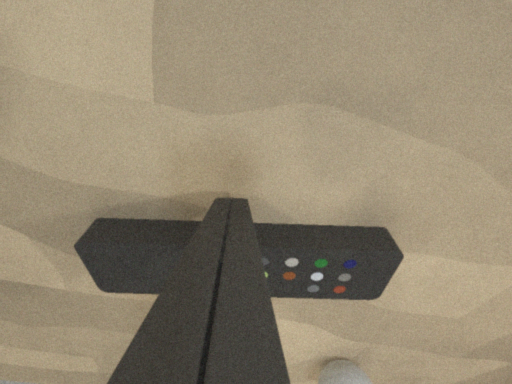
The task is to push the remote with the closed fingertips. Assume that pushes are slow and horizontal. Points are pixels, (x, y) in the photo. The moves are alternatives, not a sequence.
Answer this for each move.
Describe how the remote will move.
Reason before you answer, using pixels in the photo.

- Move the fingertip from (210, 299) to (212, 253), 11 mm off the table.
Center of mass: (241, 261)
Looking along the push, its line passes 17 mm left of the center of mass.
Pushing on the left turns it clockwise.
Answer: It slides, and turns clockwise by about 20° (seen from above).

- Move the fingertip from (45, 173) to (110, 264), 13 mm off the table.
Center of mass: (241, 261)
Looking along the push, its line passes 77 mm right of the center of mass.
Pushing on the right turns it counterclockwise.
Answer: It slides, and turns counterclockwise by about 15° (seen from above).

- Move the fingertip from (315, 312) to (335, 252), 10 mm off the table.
Center of mass: (241, 261)
Looking along the push, its line passes 55 mm right of the center of mass.
Pushing on the right turns it counterclockwise.
Answer: It slides, and turns counterclockwise by about 20° (seen from above).

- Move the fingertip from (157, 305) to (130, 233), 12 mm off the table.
Center of mass: (241, 261)
Looking along the push, its line passes 60 mm left of the center of mass.
Pushing on the left turns it clockwise.
Answer: It slides, and turns clockwise by about 25° (seen from above).

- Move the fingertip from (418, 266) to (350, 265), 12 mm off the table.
Center of mass: (241, 261)
The line of the push goes through the center of mass.
That leaves almost no lever to turn it.
Answer: It slides along with almost no turn.

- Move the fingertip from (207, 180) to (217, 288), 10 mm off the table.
Center of mass: (241, 261)
Looking along the push, its line passes 16 mm right of the center of mass.
Pushing on the right turns it counterclockwise.
Answer: It slides, and turns counterclockwise by about 30° (seen from above).

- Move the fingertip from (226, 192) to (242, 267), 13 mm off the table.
Center of mass: (241, 261)
The line of the push goes through the center of mass.
That leaves almost no lever to turn it.
Answer: It slides along with almost no turn.

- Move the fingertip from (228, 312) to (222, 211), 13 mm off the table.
Center of mass: (241, 261)
Looking along the push, its line passes 9 mm left of the center of mass.
Pushing on the left turns it clockwise.
Answer: It slides, and turns clockwise by about 25° (seen from above).
